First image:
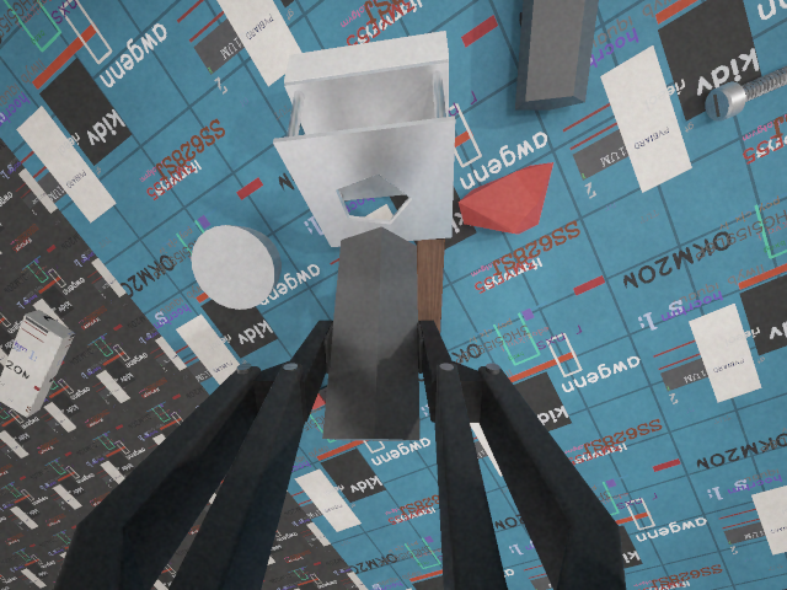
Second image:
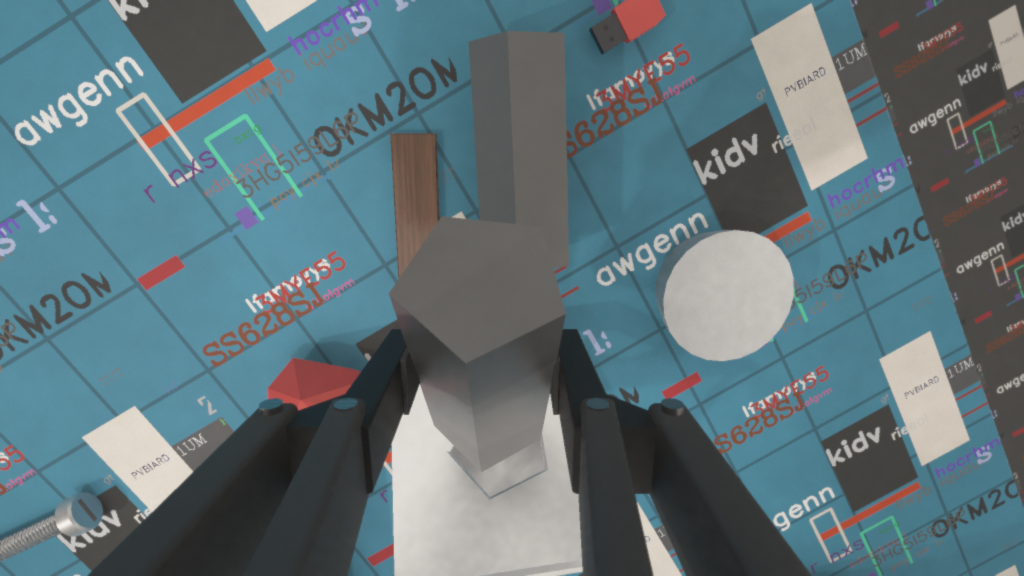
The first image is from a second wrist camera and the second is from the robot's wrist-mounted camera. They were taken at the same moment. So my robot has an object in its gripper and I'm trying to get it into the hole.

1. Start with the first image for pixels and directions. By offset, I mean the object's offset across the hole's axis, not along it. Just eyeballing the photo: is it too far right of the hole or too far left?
It's too far right.

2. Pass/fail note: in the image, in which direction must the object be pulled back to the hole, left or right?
Left

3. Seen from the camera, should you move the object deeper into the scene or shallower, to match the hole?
Shallower

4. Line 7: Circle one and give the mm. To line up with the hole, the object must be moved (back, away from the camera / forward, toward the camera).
Forward, toward the camera, 2 mm

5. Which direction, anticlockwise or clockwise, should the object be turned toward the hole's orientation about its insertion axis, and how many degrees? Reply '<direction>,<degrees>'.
clockwise,3

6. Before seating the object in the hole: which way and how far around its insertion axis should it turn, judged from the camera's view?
clockwise 3°

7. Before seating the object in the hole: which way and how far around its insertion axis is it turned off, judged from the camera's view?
counterclockwise 3°
